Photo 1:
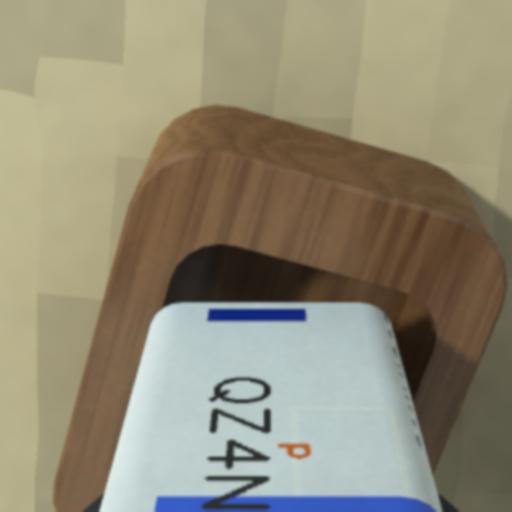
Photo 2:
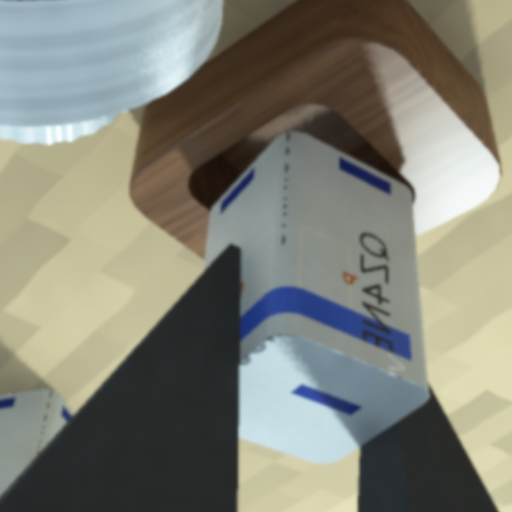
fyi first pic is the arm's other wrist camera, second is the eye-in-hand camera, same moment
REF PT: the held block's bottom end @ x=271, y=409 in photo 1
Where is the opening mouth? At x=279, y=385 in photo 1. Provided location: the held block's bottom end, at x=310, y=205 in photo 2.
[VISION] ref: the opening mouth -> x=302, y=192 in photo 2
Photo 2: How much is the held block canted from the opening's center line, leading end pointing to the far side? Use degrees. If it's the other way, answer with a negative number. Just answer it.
-1
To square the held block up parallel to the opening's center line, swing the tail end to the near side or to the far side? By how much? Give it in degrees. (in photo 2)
Near side, 1°
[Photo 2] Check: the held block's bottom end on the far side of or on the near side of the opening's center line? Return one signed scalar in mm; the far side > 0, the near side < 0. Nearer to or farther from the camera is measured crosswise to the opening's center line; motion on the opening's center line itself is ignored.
-0.1
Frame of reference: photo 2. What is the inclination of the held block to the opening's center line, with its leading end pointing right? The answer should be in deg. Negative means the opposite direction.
1
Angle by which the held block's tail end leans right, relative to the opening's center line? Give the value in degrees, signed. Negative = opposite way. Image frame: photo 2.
-1
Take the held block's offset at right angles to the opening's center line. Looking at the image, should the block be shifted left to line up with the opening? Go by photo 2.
Yes
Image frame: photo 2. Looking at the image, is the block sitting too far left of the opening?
No
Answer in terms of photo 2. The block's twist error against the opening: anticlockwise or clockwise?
The twist error is anticlockwise.
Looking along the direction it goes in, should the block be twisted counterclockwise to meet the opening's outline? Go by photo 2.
No.
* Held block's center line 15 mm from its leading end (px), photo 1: x=271, y=503
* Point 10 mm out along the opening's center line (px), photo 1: x=279, y=442
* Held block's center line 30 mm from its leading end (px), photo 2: x=307, y=356
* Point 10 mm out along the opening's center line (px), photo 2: x=302, y=235
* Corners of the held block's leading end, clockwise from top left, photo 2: x=288, y=123, x=421, y=192, x=328, y=274, x=202, y=217
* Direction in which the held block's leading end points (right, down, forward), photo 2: [0.00, -0.72, 0.69]
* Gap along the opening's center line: 3.3 mm
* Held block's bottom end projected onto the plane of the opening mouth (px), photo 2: x=310, y=191
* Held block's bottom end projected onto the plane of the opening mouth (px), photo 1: x=271, y=391
